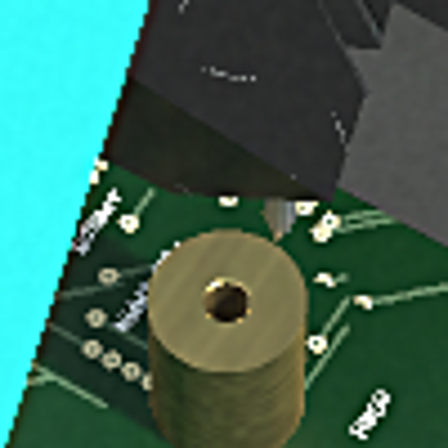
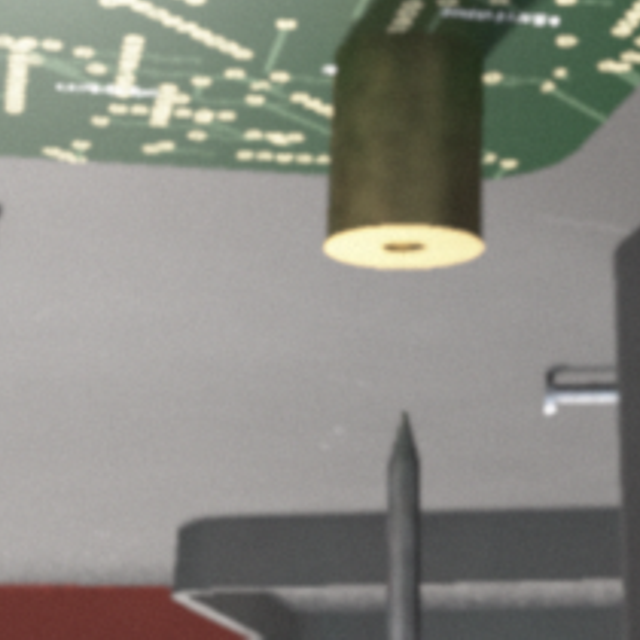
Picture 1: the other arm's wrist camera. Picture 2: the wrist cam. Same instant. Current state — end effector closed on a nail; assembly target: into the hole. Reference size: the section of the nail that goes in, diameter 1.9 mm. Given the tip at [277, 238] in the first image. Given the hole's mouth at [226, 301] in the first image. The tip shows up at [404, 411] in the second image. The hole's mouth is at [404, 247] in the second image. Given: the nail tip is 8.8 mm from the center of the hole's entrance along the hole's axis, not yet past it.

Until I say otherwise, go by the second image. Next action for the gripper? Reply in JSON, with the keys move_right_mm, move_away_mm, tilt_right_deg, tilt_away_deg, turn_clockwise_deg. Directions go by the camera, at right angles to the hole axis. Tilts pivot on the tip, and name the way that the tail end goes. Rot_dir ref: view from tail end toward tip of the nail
{"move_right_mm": -0.2, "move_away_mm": -3.0, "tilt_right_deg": -1, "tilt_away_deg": -2, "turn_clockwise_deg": 0}
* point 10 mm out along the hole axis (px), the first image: [225, 215]
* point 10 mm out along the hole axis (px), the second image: [400, 422]
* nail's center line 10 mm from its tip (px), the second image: [404, 597]
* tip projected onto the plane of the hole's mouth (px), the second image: [408, 260]
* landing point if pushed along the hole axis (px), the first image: [276, 314]
